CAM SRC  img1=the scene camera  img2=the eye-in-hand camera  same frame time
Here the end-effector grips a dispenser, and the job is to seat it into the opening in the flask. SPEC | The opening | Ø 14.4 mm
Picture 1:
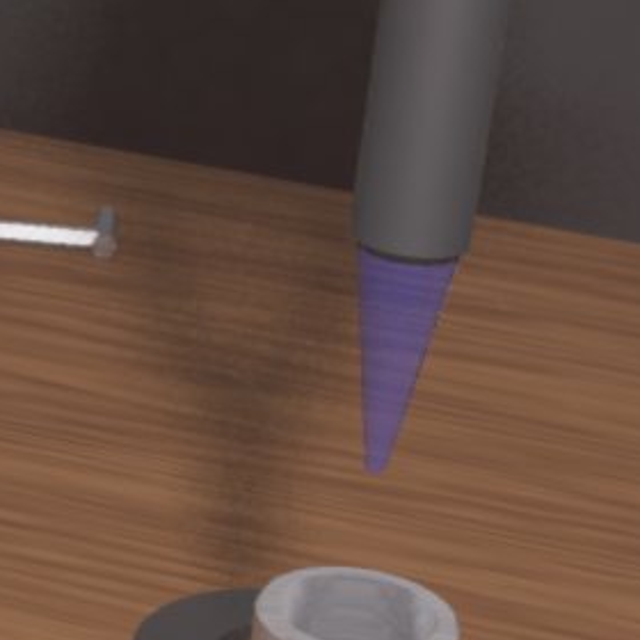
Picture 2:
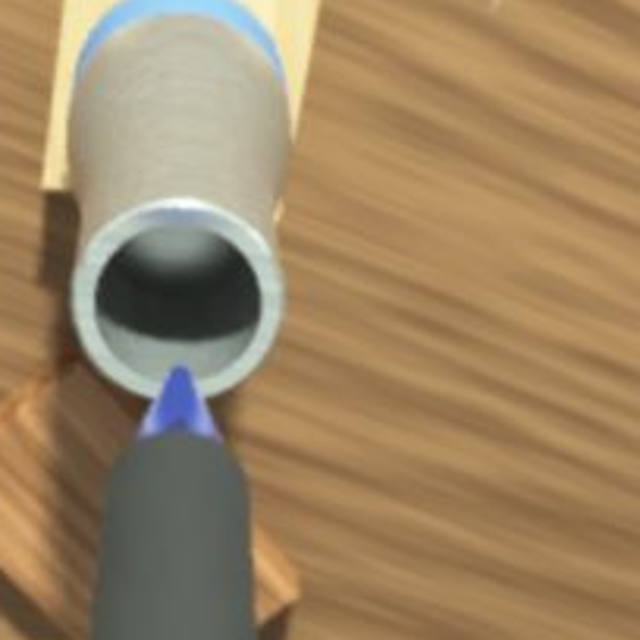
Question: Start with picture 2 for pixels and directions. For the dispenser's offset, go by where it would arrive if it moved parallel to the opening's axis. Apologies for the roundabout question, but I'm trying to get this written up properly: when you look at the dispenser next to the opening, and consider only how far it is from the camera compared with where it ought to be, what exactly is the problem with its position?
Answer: It's too far from the camera

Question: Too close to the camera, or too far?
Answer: Too far.
